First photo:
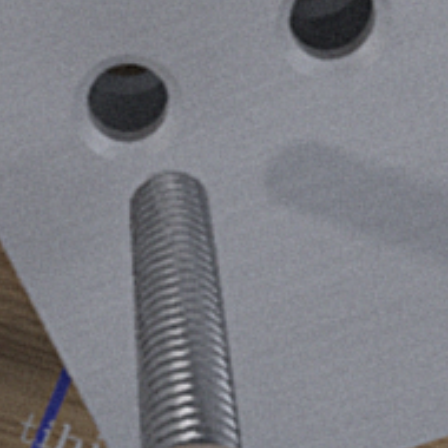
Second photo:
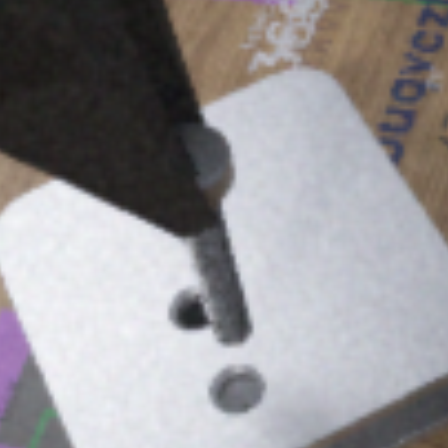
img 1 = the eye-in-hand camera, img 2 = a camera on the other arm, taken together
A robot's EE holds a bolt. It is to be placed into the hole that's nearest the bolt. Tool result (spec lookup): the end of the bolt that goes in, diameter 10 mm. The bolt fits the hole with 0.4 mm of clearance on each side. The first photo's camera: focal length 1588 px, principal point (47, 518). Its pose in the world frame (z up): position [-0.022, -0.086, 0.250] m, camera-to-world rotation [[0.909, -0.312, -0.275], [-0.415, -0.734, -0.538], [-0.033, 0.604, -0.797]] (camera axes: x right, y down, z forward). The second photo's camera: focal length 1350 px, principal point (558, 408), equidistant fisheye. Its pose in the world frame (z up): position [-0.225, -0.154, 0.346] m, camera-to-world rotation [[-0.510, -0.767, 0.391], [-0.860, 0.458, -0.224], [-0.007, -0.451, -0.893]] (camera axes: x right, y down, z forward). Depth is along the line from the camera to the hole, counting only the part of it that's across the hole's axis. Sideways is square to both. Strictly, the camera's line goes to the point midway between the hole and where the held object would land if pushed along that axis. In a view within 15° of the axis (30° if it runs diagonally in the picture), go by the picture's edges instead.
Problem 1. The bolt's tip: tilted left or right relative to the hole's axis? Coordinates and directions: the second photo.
Left
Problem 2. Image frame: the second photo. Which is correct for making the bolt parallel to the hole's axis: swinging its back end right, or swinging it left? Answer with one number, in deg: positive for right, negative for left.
-4
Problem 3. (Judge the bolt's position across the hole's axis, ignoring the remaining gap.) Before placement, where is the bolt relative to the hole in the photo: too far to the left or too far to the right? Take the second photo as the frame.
It's too far to the right.
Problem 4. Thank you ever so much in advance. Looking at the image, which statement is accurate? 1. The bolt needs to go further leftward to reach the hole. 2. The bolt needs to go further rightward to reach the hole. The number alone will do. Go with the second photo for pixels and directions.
1
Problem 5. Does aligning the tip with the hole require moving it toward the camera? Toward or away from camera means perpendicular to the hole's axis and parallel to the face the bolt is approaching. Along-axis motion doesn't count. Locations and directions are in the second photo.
Yes
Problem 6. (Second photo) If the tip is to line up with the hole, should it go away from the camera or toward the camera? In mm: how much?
3.4 mm toward
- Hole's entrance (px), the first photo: (127, 109)
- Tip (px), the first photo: (169, 203)
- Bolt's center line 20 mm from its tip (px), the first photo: (177, 294)
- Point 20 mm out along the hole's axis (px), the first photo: (129, 176)
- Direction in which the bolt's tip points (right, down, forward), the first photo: [0.01, -0.65, 0.76]
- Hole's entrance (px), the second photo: (237, 388)
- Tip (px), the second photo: (233, 330)
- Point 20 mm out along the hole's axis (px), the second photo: (218, 350)
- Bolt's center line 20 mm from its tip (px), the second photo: (219, 284)
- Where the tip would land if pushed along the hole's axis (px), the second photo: (250, 370)
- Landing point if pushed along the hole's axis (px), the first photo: (165, 135)
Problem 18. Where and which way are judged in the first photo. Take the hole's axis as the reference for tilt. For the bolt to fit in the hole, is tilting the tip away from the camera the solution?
Yes
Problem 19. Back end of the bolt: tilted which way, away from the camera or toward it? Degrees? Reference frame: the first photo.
Away from the camera, 4°
